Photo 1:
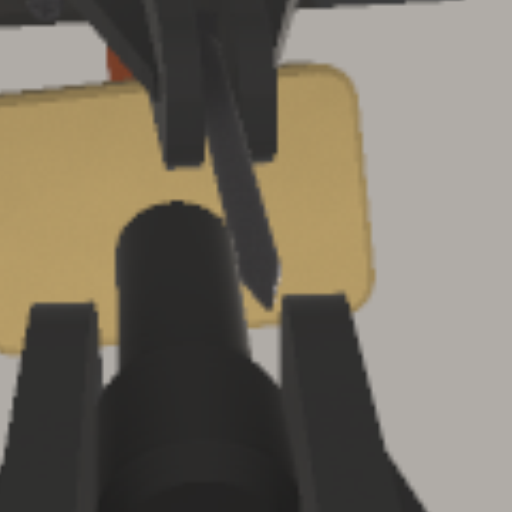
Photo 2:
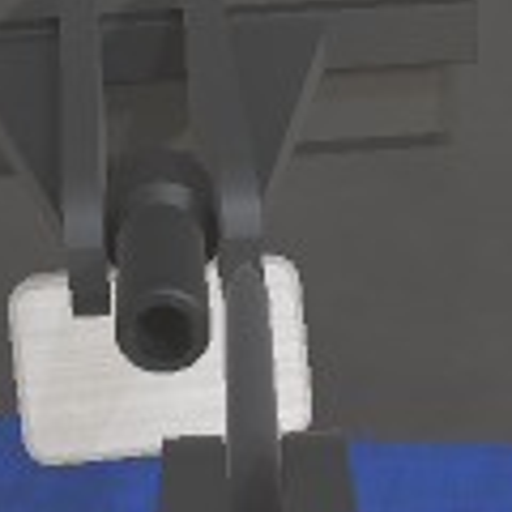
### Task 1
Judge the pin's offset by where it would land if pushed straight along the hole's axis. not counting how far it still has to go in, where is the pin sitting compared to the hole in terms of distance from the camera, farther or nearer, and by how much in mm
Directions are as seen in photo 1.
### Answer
farther, 9.2 mm
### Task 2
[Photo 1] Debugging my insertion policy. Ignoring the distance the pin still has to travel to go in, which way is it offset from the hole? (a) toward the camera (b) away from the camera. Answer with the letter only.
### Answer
b
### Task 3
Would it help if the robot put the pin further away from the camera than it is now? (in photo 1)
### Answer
No
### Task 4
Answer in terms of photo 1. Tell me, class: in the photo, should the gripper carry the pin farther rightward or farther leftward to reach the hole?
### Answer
It should carry it farther leftward.
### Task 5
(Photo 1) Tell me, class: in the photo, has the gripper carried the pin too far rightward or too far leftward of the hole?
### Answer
It has carried it too far rightward.
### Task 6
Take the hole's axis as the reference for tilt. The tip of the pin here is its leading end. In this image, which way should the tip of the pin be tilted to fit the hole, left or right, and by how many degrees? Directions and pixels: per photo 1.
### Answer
Left, 2 degrees
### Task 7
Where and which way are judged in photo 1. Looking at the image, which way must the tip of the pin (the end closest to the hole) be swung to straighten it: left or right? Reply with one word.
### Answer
left
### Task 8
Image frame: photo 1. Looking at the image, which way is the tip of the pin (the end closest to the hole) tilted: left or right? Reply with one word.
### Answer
right
